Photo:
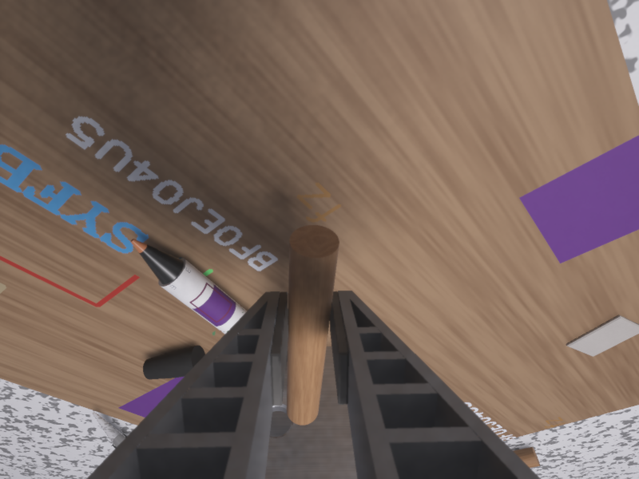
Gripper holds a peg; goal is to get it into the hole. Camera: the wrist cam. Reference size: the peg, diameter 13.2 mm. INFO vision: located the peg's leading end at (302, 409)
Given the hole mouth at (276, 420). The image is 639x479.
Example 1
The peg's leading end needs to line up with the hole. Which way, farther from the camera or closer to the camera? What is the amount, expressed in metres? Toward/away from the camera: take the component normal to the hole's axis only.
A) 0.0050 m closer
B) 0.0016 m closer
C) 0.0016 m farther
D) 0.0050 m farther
D

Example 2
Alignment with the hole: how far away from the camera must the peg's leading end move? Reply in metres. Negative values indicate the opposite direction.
0.0050

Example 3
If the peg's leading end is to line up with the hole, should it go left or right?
left

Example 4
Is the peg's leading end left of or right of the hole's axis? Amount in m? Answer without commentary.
right, 0.0116 m

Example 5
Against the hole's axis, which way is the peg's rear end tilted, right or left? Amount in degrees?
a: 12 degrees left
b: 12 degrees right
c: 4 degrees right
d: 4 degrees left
c

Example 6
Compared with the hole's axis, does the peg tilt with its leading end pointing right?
no

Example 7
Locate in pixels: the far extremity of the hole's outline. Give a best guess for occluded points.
(275, 405)

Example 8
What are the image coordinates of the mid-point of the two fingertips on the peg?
(309, 311)

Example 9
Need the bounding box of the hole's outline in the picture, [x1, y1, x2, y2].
[261, 405, 291, 435]

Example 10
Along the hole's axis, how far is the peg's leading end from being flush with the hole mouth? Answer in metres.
0.0181 m

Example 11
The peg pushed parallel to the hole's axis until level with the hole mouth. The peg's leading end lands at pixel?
(303, 426)

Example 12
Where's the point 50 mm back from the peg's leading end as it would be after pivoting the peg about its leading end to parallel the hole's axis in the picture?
(298, 342)
